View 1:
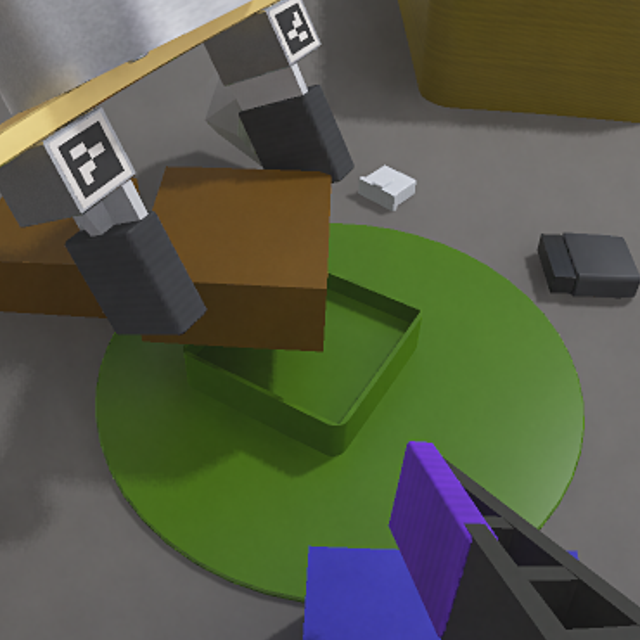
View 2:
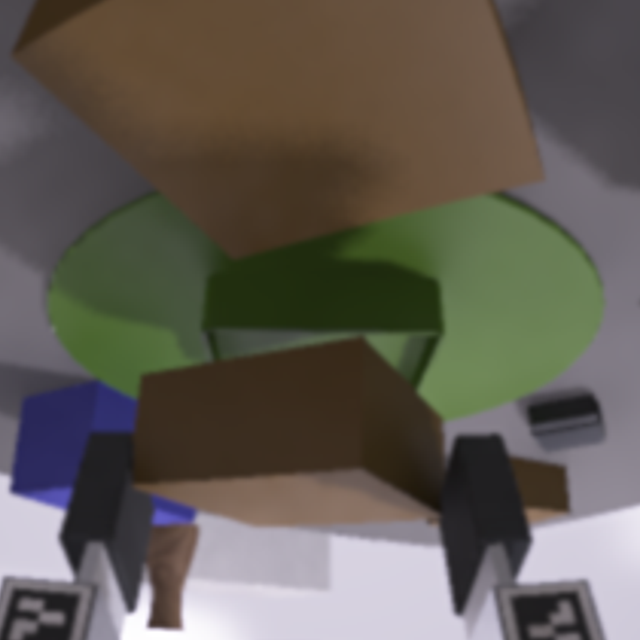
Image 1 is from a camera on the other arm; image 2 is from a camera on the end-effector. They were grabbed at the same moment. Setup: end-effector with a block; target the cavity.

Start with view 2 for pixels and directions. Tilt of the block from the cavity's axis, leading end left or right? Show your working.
Leading end at [301, 398]
20 mm back along its center line: [297, 492]
If it were straight, that would be at [300, 492]
The difference has a component of 2.9 px left
At about 5.03 px/mm, that's 2.9 / 5.03 = 0.6 mm
Its back end leans asin(0.6 / 20) = 2° that way, so its leading end points right
So: right
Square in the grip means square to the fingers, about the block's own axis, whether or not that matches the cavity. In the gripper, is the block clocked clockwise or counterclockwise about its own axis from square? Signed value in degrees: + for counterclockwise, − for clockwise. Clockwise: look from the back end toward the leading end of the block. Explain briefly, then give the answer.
Across its leading end, its midline runs from [208, 410] to [409, 383]
Square in the fingers, that would run from [189, 393] to [414, 402]
So it's rolled about 28° counterclockwise
So: 28
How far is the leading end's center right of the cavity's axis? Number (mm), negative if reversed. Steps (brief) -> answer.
Leading end at [301, 398], cavity at [320, 379]
Gap along the axis ≈ 12.2 mm
Pushed straight in, it lands at [302, 345]
Its miss has a component of 18.0 px left
Scale that way ≈ 4.39 px/mm
Offset = 18.0 / 4.39 = 4.1 mm
So: -4.1
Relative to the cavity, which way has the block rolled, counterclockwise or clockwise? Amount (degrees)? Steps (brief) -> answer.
Across its leading end, its midline runs from [208, 410] to [409, 383]
Matched to the cavity, that would run from [189, 393] to [414, 402]
So it's rolled about 28° counterclockwise
So: counterclockwise, 28°
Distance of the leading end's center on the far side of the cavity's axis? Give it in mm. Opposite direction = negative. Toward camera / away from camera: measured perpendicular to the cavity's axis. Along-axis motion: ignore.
-18.7
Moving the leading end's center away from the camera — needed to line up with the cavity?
yes
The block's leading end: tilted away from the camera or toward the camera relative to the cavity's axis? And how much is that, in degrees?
toward, 1°
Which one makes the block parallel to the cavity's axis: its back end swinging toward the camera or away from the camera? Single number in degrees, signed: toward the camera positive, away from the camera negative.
1
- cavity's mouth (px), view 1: [306, 329]
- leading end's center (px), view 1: [241, 283]
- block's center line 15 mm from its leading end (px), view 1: [239, 243]
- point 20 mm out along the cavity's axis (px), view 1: [307, 277]
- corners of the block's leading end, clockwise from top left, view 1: [173, 226], [328, 233], [323, 352], [142, 341]
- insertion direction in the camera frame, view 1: [0.02, 0.72, 0.69]
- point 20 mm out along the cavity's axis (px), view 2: [319, 459]
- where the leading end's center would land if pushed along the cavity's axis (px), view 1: [243, 314]
